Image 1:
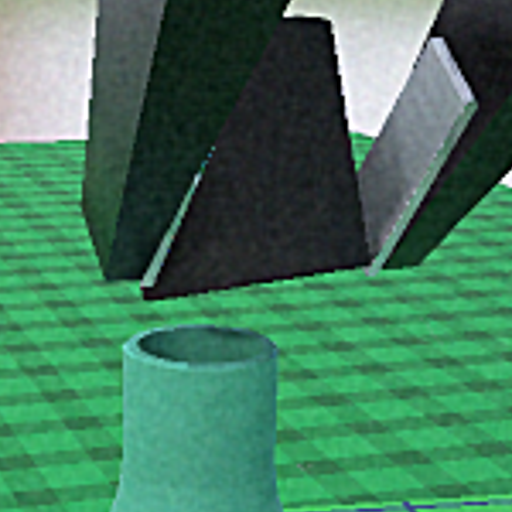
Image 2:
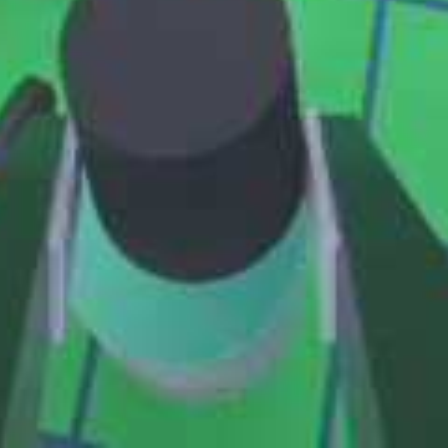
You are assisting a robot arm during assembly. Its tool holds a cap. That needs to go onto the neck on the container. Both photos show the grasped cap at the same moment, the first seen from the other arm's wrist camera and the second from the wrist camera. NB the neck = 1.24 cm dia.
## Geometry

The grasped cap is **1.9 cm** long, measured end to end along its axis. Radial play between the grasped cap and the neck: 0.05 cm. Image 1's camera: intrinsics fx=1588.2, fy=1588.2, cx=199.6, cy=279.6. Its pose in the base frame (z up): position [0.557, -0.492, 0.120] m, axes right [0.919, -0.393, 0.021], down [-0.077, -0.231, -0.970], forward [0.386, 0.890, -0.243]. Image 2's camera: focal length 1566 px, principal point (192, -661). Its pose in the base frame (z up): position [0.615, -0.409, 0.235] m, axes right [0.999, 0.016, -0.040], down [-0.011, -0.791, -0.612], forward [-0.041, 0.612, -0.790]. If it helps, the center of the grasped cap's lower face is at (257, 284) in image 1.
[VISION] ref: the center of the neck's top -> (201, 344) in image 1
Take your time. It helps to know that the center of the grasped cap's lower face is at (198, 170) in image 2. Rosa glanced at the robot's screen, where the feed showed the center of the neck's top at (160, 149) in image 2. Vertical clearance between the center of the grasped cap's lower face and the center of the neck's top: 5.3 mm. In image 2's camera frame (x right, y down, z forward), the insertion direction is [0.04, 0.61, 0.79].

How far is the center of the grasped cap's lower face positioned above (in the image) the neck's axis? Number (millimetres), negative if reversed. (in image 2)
-2.6
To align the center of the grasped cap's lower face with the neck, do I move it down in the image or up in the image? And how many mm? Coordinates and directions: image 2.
2.6 mm up
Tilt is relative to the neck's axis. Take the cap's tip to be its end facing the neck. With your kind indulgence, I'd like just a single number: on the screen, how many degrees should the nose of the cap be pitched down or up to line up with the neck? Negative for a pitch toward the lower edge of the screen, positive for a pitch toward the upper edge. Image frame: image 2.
+18°
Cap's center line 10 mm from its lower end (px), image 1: (236, 158)
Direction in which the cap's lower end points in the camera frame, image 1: [0.16, 0.99, -0.01]
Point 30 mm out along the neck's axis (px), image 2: (137, 64)
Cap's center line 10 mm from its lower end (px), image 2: (186, 104)
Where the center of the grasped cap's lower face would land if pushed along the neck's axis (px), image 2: (200, 182)
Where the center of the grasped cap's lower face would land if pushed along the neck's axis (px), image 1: (255, 349)
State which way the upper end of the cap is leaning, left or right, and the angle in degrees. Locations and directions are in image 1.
Left, 11 degrees
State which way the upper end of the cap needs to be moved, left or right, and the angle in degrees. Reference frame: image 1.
Right, 11 degrees
